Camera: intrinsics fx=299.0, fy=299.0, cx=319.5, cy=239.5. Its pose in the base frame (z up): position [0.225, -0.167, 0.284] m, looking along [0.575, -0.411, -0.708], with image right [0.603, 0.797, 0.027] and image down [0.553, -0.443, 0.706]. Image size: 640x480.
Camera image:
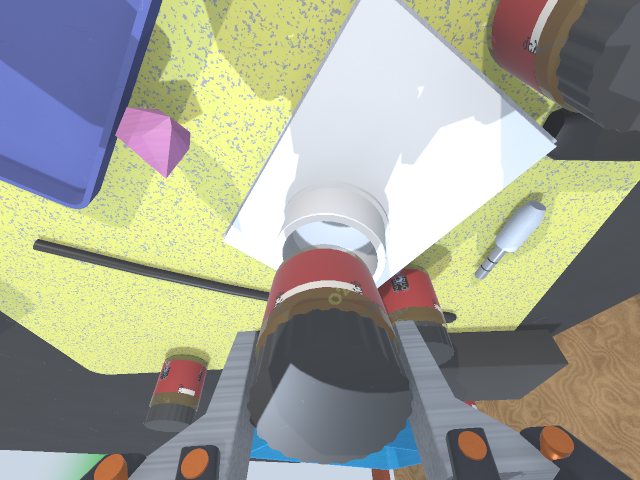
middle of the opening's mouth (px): (329, 260)
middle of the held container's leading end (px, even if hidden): (322, 288)
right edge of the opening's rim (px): (376, 269)
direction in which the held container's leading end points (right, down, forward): [-0.02, -0.35, 0.93]
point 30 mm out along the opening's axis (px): (319, 316)
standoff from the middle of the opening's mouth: 17.7 mm
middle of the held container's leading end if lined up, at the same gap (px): (323, 290)
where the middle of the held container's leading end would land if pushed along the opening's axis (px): (328, 258)

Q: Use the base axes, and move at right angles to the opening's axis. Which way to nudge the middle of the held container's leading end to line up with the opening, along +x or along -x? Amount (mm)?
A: +x, 1.2 mm

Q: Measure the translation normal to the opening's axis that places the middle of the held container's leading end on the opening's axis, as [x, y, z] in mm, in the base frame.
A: [1.2, -0.4, 0.2]

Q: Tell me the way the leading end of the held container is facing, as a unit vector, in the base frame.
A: [0.33, -0.25, -0.91]

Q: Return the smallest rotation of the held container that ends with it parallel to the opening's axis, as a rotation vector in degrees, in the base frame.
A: [18, 9, 4]

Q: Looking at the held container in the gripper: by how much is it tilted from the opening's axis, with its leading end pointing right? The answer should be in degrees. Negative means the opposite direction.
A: -7.0

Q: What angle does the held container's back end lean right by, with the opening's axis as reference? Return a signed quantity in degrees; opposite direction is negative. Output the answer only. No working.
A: 7.0

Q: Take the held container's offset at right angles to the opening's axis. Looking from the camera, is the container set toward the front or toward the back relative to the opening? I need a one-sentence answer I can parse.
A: It is set toward the front.

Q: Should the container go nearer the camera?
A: No

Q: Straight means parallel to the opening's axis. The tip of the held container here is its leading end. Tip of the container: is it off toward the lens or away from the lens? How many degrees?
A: Away from the lens, 19.1°

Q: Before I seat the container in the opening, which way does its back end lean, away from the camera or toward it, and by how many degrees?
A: Toward the camera, by 19.1 degrees.
